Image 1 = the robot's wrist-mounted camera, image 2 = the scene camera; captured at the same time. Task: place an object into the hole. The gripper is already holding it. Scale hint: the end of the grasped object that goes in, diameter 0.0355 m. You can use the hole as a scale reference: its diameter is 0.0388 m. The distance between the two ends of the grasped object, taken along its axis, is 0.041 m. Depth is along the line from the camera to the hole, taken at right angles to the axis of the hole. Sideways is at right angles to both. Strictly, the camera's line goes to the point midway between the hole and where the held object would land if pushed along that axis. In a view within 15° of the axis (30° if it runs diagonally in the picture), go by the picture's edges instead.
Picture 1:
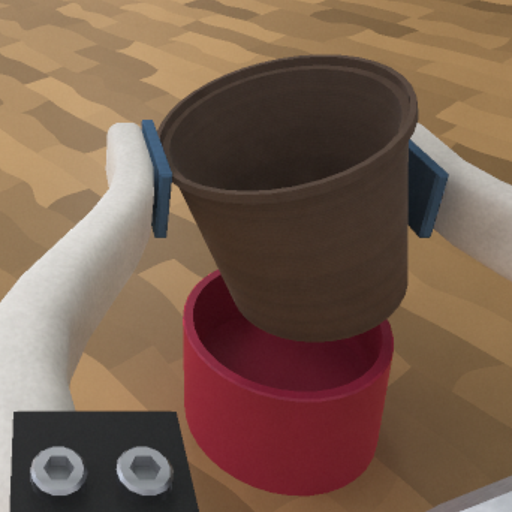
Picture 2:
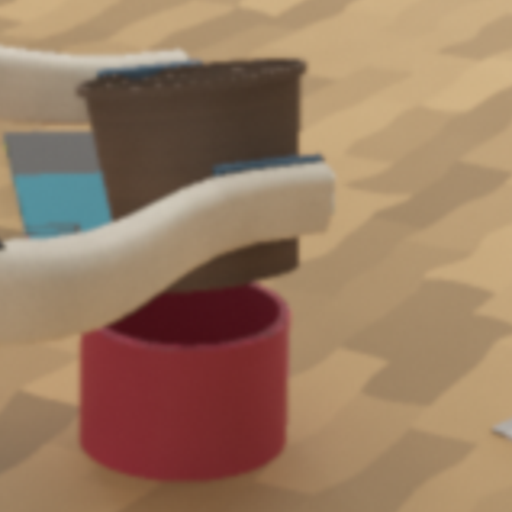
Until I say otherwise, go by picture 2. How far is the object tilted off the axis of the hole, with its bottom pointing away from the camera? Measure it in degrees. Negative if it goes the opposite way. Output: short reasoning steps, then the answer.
If it were straight, the object would be seen about 69° from end-on
It's seen about 81° from end-on
Its upper end leans 81 - 69 = 12° further from the camera, so its bottom points nearer to the camera
Answer: -12
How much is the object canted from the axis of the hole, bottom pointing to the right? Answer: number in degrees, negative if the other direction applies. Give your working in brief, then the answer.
Bottom at [212, 274]
30 mm back along its center line: [197, 128]
If it were straight, that would be at [216, 134]
The difference has a component of 19.1 px to the left
At about 4.99 px/mm, that's 19.1 / 4.99 = 3.8 mm
Its upper end leans asin(3.8 / 30) = 7° that way, so its bottom points to the right
Answer: 7
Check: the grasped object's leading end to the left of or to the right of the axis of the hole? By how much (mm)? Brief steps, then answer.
Bottom at [212, 274], hole at [186, 308]
Gap along the axis ≈ 9.5 mm
Pushed straight in, it lands at [211, 318]
Its miss has a component of 25.5 px to the right
Scale that way ≈ 4.91 px/mm
Offset = 25.5 / 4.91 = 5.2 mm
Answer: 5.2 mm right
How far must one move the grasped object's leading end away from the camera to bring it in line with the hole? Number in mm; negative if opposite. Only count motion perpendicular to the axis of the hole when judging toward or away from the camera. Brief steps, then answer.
Picture 2: bottom at [212, 274], hole at [186, 308]
Picture 1: bottom at [314, 277], hole at [283, 320]
Let g be the gap along the axis, d the offset away from picture 2's camera, and s the offset to the right in picture 2
s ≈ 5.2 mm
In picture 2 it looks 6.9 mm out along the axis: 0.93 g + 0.38 d = 6.9
In picture 1 it looks 5.6 mm across the axis (right is positive): -0.99 d + 0.16 s = 5.6
Solving: g = 9.4 mm, d = -4.8 mm
Answer: 4.8
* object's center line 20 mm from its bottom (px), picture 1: [297, 204]
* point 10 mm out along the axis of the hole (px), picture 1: [286, 284]
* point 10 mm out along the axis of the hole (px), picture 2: [187, 263]
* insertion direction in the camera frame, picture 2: [-0.05, 0.96, 0.28]
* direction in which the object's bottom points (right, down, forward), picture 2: [0.10, 0.99, 0.08]
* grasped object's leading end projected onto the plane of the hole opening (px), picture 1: [311, 310]
